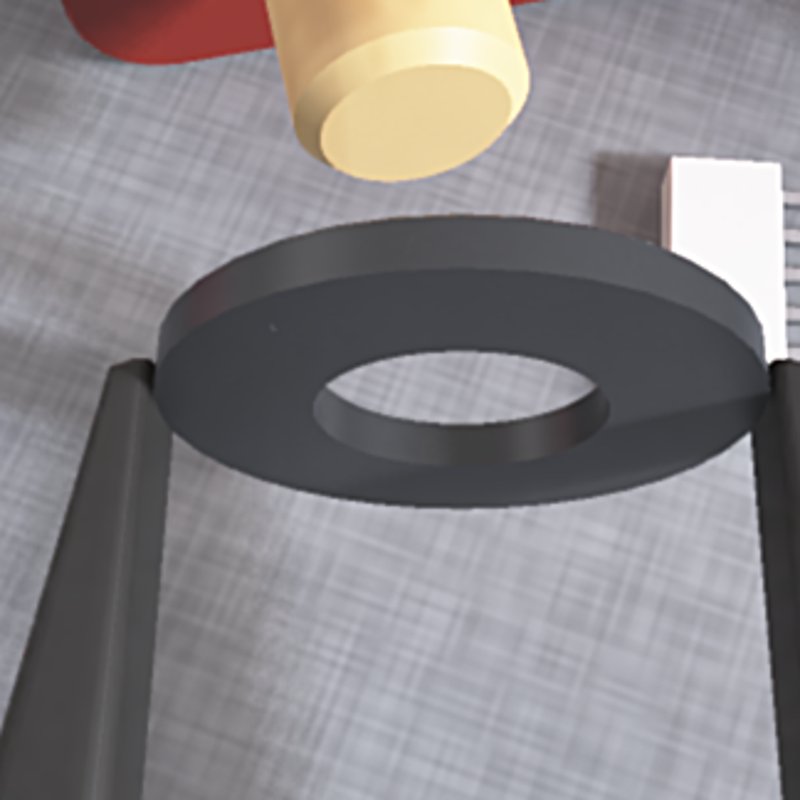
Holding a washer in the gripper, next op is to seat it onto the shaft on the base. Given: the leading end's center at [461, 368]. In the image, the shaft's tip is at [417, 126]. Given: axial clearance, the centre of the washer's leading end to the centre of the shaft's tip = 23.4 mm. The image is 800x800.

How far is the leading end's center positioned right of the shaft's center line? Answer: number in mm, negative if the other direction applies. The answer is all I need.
-1.3
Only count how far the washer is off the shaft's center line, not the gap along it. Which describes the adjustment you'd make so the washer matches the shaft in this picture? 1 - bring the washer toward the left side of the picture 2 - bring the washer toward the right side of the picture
2
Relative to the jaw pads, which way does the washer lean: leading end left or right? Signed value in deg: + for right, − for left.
0
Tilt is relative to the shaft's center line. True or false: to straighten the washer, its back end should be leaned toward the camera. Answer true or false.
false
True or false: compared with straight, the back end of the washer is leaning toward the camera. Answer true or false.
true
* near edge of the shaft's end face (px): [403, 68]
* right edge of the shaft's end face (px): [511, 101]
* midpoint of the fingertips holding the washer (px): [461, 380]
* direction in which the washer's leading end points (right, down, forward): [0.00, -0.94, 0.33]
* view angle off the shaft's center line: 57 degrees
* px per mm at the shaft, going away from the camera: 6.4
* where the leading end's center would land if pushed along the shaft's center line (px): [402, 129]
